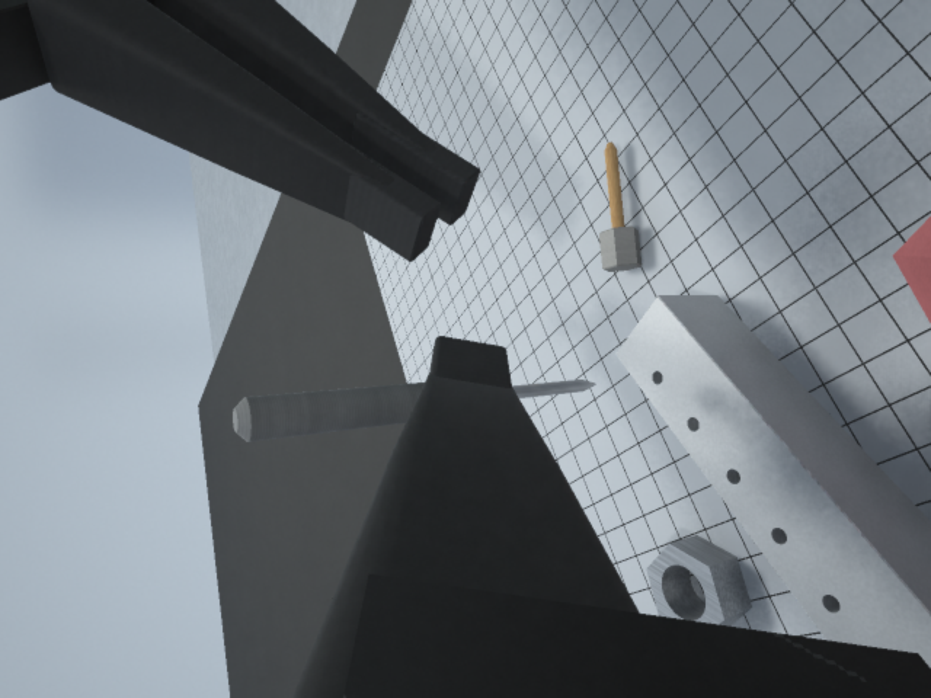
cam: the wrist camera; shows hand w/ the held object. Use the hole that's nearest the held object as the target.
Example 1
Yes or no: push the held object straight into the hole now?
Yes. It's lined up and straight, so slide it straight in.
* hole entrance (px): [657, 377]
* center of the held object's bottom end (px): [595, 384]
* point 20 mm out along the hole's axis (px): [606, 383]
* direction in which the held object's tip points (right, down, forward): [0.85, -0.05, 0.52]
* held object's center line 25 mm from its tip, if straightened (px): [520, 391]
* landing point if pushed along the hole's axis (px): [657, 377]
